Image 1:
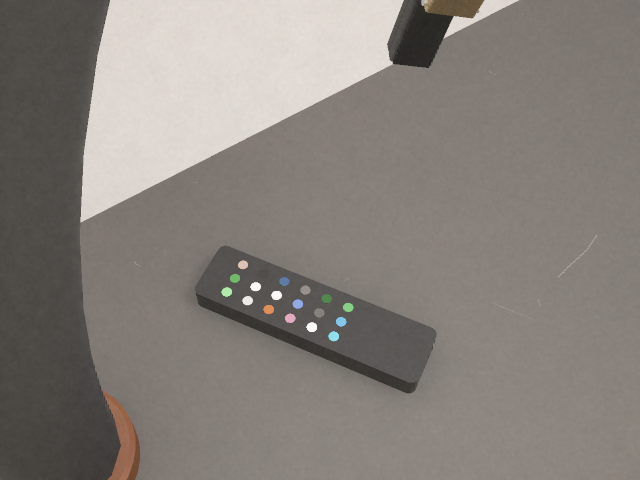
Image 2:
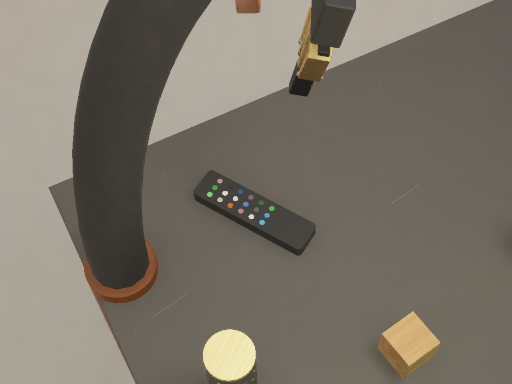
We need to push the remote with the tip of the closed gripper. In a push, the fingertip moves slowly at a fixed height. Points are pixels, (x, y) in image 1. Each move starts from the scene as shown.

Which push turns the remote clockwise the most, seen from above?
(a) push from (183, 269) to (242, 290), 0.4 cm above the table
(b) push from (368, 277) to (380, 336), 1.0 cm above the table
(b)
